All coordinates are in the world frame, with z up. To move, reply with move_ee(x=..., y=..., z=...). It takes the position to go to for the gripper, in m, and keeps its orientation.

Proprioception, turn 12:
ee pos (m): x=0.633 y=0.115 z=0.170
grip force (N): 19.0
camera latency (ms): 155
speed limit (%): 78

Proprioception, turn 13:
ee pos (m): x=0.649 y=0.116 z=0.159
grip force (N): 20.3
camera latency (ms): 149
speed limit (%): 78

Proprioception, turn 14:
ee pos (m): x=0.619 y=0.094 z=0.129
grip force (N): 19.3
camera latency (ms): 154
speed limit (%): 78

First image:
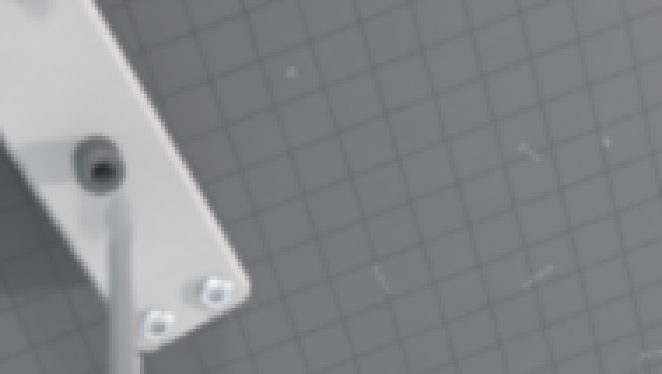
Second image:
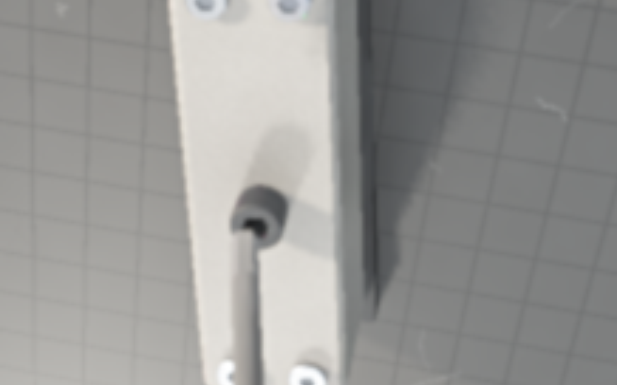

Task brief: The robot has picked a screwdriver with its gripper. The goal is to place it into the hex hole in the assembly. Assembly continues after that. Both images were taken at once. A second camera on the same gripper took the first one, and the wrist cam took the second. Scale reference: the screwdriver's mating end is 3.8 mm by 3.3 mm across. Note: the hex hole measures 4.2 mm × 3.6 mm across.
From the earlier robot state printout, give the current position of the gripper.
x=0.619 y=0.094 z=0.129

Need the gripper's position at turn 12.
x=0.633 y=0.115 z=0.170

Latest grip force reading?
19.3 N
